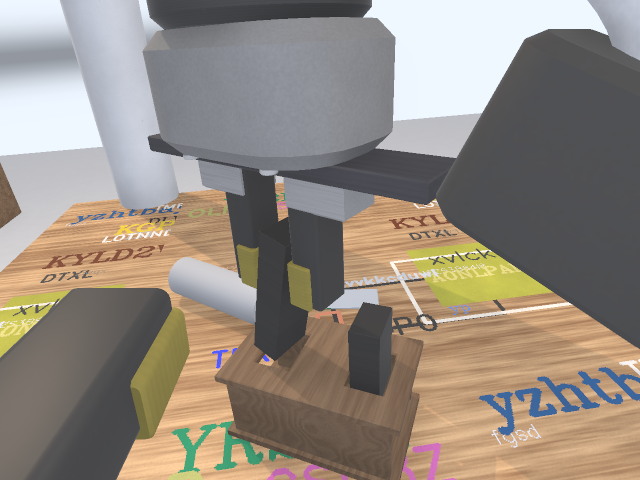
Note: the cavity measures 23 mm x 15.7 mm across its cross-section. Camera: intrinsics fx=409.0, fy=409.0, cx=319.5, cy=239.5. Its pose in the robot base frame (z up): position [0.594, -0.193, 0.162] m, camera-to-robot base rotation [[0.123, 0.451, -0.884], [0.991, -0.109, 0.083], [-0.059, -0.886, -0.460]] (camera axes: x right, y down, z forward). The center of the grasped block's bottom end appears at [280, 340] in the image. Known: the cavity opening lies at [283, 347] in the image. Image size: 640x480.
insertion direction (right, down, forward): [0.06, 0.89, 0.46]
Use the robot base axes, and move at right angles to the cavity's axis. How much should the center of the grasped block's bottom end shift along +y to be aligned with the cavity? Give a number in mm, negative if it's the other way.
1.0
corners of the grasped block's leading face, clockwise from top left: [254, 345], [284, 321], [304, 335], [274, 361]
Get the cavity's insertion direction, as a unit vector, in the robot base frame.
[0.00, 0.00, -1.00]
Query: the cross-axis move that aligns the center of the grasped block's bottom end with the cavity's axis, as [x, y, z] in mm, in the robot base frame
[-2.3, 1.0, 0.0]
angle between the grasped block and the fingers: 14°
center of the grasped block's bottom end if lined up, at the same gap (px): [282, 336]
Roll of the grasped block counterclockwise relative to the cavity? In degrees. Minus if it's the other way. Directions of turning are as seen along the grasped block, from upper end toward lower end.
-16
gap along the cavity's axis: 6.3 mm
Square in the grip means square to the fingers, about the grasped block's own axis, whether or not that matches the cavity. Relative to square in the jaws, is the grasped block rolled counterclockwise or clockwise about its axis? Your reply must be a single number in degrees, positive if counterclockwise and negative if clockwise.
0
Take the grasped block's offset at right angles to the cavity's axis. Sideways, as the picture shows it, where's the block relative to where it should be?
Too far left
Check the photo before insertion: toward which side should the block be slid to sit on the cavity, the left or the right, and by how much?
The right, 1.1 mm
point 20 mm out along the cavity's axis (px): [278, 311]
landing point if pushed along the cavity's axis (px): [281, 351]
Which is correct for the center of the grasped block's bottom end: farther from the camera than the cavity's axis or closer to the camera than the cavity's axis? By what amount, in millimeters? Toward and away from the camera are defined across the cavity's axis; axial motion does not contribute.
closer, 2.2 mm
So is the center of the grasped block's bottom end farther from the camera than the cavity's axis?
no
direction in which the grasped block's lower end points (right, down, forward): [-0.12, 0.80, 0.58]
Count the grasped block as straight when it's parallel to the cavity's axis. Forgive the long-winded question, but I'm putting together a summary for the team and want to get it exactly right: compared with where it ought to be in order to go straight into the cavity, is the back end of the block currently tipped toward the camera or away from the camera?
Toward
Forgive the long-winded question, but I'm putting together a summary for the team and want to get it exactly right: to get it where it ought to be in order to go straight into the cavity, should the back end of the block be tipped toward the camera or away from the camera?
Away
